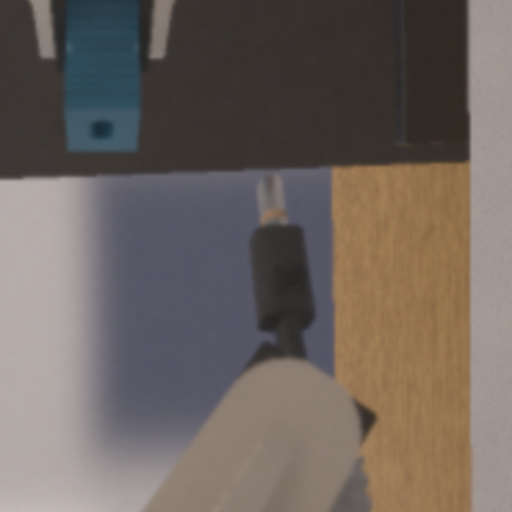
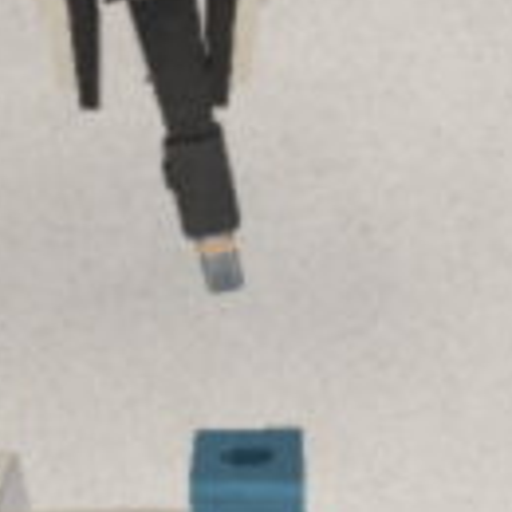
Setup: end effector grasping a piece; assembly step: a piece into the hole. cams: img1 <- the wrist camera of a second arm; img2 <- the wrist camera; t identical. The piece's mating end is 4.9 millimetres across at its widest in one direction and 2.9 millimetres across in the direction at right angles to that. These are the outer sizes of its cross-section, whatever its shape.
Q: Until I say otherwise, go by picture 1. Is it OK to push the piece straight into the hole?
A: Not yet. Tilt the piece's tail end 7.9 degrees away from the camera, pivoting on its tip. Shift the piece 23 mm left. Then slide it straight in.
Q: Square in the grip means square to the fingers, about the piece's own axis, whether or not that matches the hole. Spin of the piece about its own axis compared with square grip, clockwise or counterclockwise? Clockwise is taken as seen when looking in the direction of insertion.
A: clockwise
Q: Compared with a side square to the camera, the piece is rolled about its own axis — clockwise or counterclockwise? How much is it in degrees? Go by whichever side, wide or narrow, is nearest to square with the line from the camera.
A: Unclear from this view: somewhere between 22.0 degrees clockwise and 14.0 degrees counterclockwise. A closer look or another angle would help.
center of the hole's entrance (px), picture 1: (102, 131)
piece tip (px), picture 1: (268, 183)
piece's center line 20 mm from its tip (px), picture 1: (286, 317)
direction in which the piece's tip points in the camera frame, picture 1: [0.00, -0.87, 0.50]
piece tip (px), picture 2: (225, 287)
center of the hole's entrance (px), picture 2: (247, 454)
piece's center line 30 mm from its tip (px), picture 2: (175, 57)
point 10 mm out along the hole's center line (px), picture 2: (243, 377)
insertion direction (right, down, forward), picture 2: [0.09, 0.89, 0.45]
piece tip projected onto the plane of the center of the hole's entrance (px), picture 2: (230, 354)
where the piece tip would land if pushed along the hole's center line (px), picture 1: (263, 121)
